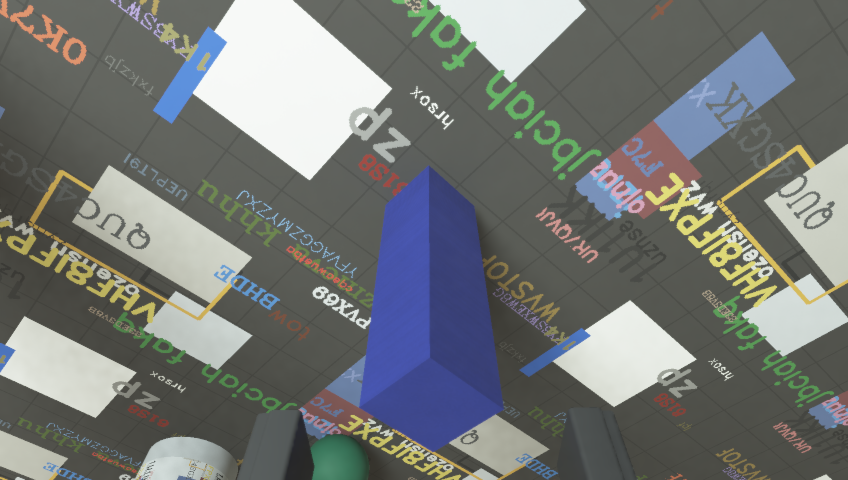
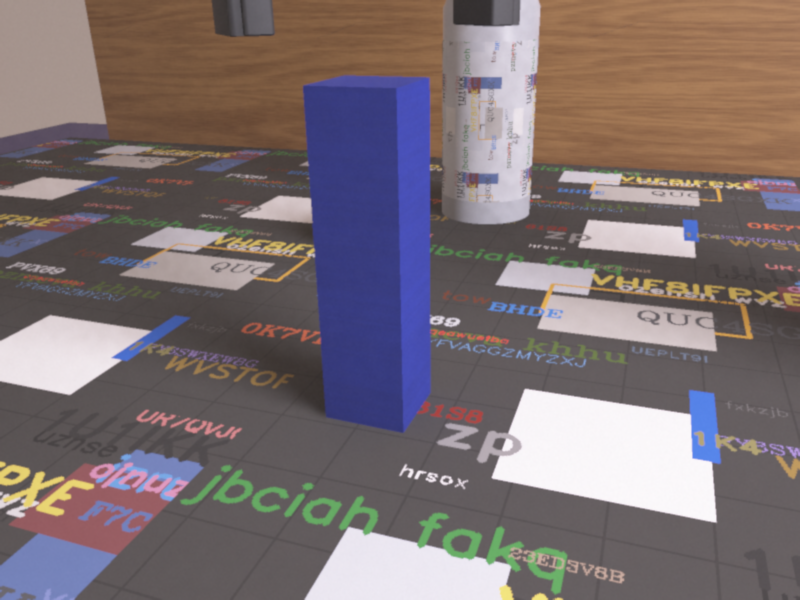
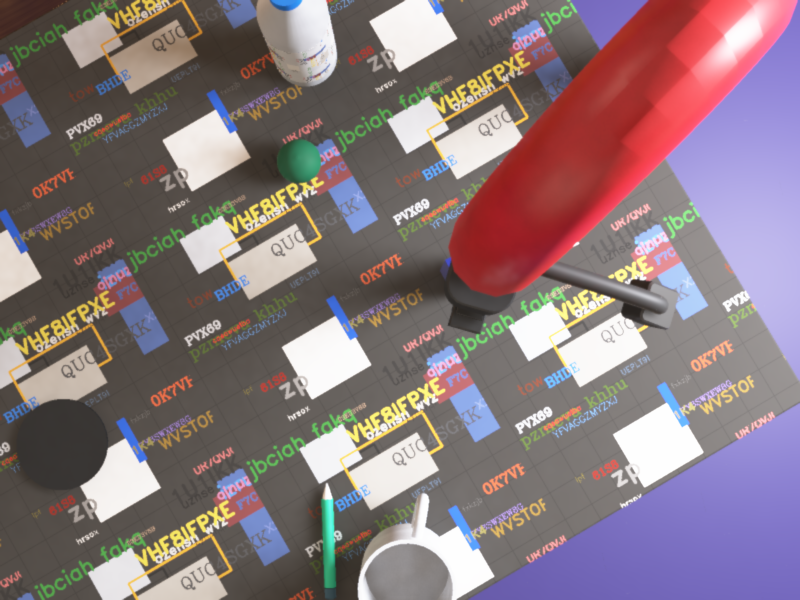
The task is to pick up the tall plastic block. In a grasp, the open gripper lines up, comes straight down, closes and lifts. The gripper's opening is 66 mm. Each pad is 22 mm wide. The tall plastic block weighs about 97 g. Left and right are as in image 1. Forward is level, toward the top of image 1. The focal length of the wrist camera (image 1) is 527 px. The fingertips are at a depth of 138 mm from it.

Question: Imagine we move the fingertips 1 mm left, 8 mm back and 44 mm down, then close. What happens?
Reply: It's held firmly, and lifts cleanly.

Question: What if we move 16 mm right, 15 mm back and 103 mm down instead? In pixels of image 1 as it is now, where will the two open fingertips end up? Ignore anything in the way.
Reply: [394, 256] and [544, 254]

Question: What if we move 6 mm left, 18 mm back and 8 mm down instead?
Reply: [300, 453] and [526, 451]

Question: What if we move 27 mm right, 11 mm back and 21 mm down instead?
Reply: [413, 402] and [628, 400]

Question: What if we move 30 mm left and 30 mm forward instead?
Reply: [162, 357] and [449, 354]

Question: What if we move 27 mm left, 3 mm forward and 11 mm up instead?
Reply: [188, 472] and [462, 470]

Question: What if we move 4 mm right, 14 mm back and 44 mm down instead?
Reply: [349, 353] and [539, 351]

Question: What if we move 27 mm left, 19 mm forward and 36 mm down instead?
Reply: [235, 293] and [455, 290]
